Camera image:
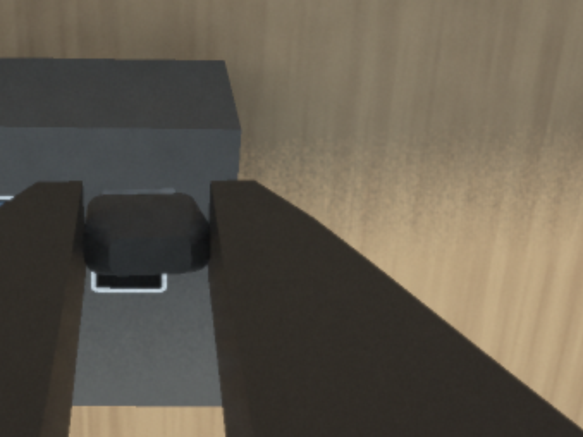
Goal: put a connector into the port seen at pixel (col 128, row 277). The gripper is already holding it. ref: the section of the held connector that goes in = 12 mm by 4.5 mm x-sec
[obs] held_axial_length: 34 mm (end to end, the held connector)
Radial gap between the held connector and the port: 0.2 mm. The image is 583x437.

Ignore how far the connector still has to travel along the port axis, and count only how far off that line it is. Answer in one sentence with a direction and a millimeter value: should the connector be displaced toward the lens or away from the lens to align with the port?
It should be displaced 23.7 mm away from the lens.
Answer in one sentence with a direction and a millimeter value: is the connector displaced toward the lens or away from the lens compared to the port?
It is displaced 23.7 mm toward the lens.
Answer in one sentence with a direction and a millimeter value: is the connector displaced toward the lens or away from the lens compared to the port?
It is displaced 23.7 mm toward the lens.
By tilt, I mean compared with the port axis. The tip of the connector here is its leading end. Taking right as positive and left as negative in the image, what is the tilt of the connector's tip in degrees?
-2°
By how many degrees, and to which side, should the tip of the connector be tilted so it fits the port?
2° to the right
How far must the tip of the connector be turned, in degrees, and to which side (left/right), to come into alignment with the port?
2 degrees, right
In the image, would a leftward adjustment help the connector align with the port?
Yes
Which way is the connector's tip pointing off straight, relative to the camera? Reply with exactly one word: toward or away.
away
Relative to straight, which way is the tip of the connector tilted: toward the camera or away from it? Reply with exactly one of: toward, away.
away
